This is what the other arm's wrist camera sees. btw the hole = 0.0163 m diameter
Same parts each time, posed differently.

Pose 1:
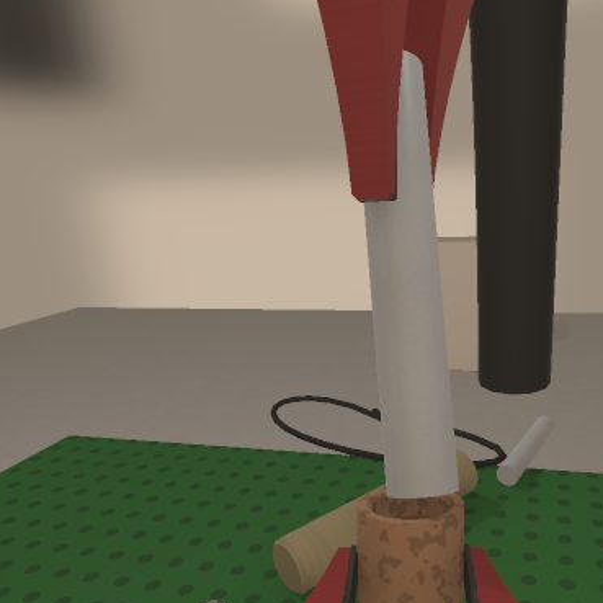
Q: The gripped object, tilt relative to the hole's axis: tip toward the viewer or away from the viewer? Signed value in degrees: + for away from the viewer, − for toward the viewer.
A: -11
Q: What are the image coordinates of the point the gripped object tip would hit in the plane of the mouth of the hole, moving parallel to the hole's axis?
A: [422, 504]
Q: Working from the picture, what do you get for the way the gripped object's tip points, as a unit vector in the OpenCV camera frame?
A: [0.08, 0.99, -0.06]
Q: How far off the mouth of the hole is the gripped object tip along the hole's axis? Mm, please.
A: 2.6 mm

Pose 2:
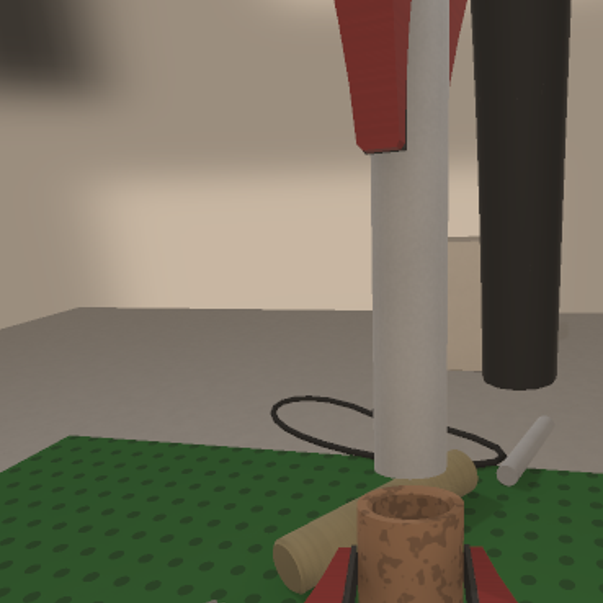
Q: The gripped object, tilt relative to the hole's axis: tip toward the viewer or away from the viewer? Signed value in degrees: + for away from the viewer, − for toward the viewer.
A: 0
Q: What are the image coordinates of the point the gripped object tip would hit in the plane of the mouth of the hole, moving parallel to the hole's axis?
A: [410, 502]
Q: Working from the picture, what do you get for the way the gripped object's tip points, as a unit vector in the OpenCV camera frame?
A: [0.00, 0.99, 0.14]
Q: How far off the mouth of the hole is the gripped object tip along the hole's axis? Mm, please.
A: 7.5 mm

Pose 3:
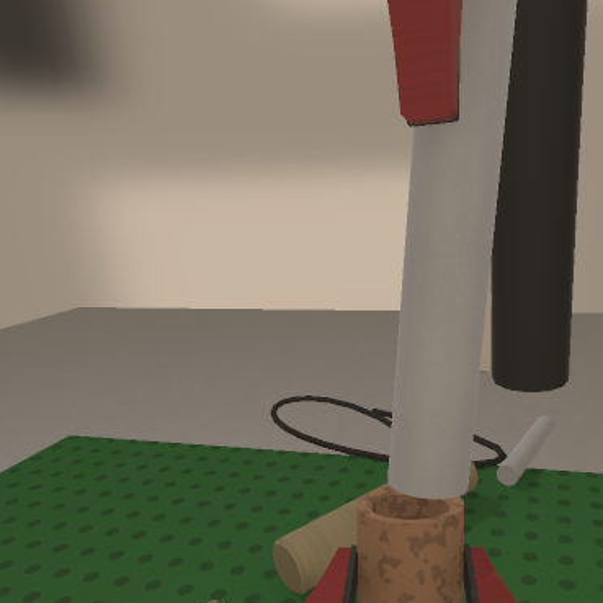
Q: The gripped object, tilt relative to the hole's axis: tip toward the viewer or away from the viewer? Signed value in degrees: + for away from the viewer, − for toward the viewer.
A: 2
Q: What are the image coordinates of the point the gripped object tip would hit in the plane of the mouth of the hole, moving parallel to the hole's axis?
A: [427, 525]
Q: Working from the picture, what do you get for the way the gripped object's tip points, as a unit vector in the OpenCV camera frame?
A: [-0.08, 0.98, 0.18]
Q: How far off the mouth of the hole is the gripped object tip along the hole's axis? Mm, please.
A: 8.2 mm
